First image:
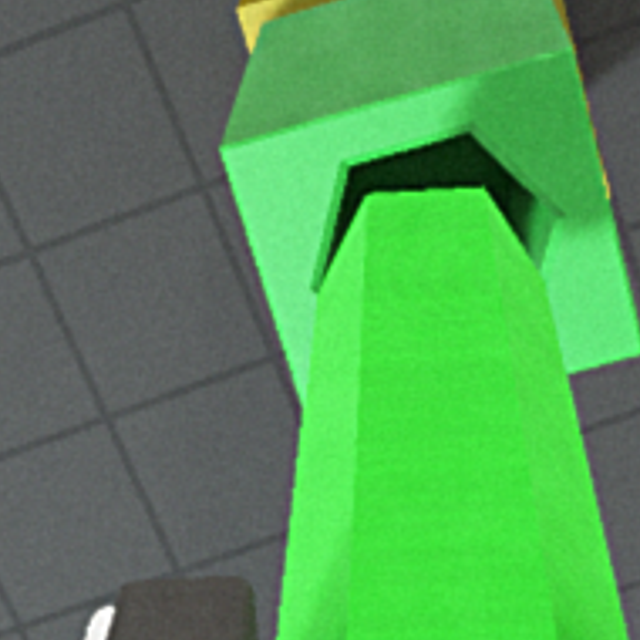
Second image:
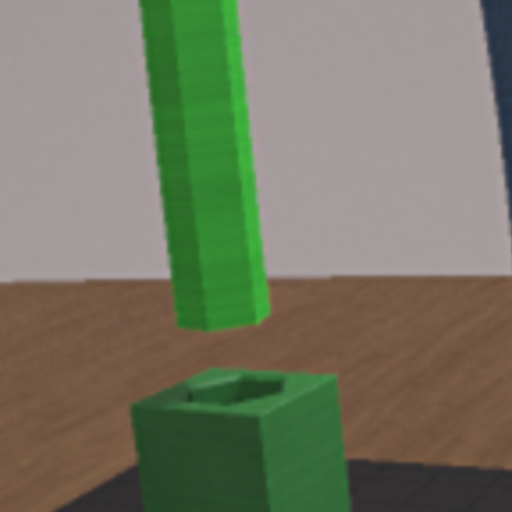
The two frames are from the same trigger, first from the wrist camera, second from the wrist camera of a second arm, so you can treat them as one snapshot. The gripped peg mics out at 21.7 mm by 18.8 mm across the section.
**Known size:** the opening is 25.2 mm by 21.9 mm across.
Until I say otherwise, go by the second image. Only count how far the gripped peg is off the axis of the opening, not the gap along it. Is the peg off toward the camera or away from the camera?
toward the camera
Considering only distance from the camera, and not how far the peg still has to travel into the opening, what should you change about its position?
Move it farther from the camera
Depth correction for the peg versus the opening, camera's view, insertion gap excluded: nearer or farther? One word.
farther
